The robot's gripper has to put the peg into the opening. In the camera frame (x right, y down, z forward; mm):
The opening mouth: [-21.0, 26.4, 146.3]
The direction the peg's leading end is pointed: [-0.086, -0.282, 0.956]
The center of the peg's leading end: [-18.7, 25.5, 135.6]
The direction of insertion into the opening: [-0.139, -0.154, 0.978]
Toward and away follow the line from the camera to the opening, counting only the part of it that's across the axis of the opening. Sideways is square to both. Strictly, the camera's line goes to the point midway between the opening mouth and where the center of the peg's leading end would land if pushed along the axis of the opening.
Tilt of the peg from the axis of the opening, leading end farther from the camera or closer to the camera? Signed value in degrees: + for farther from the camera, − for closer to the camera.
-7.5

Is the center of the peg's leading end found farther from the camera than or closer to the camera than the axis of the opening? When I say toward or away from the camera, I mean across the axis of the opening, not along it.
Closer

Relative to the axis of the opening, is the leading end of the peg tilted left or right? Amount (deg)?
2.9 deg right

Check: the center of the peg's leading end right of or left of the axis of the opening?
Right
